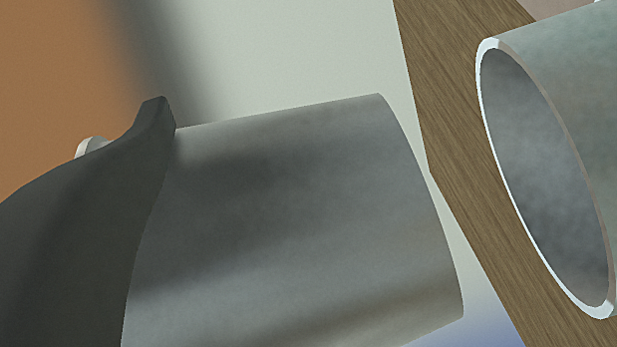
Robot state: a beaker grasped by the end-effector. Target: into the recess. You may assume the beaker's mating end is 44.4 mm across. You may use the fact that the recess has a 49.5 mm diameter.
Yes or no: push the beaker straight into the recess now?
No. Shift the beaker 2 mm toward the viewer. Then slide it straight in.

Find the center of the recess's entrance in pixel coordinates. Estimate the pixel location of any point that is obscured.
[536, 174]

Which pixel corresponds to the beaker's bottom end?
[415, 202]

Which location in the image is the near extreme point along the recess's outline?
[577, 162]

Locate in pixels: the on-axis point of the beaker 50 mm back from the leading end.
[170, 278]

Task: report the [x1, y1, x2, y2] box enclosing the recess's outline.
[479, 48, 608, 307]

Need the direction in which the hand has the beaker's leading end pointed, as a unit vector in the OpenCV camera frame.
[0.94, -0.32, -0.13]

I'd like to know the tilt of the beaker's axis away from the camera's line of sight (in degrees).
83°

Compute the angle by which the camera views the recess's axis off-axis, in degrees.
76°

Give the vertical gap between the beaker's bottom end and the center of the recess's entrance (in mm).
22 mm

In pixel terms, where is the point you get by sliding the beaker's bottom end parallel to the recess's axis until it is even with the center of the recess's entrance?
[530, 166]

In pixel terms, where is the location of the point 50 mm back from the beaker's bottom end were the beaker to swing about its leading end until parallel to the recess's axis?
[170, 278]
